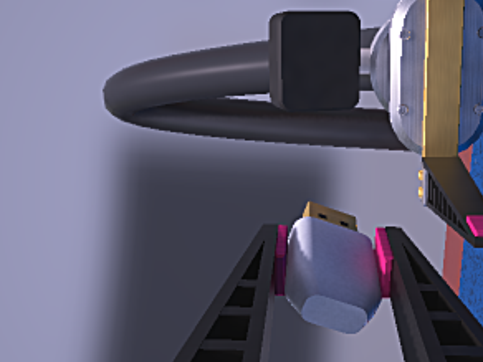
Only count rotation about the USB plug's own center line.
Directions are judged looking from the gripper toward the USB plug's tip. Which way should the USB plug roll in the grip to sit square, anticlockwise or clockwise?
anticlockwise

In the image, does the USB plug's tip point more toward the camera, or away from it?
away

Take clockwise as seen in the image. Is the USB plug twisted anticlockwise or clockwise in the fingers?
clockwise

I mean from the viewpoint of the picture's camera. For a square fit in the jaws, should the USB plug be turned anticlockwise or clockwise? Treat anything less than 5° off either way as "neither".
anticlockwise
